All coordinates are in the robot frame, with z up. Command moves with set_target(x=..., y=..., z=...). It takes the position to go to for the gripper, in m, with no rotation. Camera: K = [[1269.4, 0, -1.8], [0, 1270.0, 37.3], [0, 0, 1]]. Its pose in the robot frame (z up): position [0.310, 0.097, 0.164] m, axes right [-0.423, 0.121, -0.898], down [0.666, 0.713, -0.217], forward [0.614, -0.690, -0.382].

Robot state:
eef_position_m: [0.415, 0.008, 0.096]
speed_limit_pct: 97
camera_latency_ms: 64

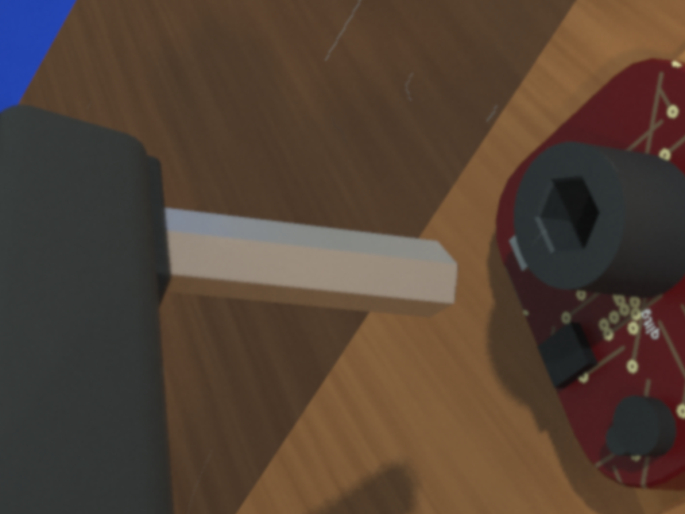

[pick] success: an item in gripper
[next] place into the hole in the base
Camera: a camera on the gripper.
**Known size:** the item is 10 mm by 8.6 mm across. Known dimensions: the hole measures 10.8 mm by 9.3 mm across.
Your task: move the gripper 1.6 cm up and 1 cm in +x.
set_target(x=0.425, y=0.008, z=0.112)

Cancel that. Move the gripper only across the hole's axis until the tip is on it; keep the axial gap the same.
set_target(x=0.407, y=0.000, z=0.097)
